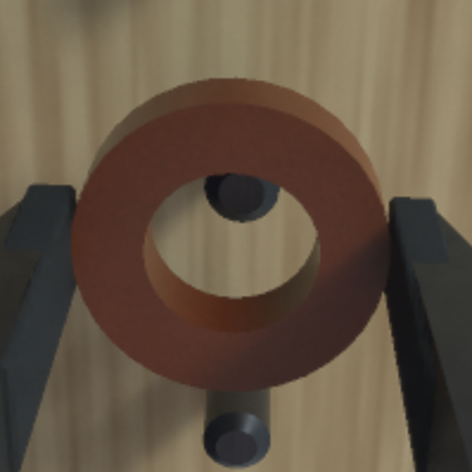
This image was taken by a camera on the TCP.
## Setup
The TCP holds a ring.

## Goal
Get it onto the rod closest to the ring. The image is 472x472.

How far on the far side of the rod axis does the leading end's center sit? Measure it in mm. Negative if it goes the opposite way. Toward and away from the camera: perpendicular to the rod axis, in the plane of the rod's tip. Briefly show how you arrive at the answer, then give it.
Leading end at [234, 223], rod at [241, 193]
Gap along the axis ≈ 9.0 mm
Pushed straight on, it lands at [236, 196]
Its miss has a component of 3.2 px farther from the camera
Scale that way ≈ 6.94 px/mm
Offset = 3.2 / 6.94 = 0.5 mm
So: 0.5
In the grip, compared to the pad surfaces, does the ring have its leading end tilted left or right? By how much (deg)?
0°
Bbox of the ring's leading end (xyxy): [82, 77, 383, 353]
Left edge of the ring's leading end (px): [81, 213]
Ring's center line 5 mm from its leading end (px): [233, 239]
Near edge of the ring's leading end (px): [242, 77]
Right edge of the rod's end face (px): [264, 195]
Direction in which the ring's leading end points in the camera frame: [-0.07, -0.47, 0.88]
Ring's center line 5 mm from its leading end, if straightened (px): [233, 239]
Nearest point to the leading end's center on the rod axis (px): [240, 220]
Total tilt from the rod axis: 0°
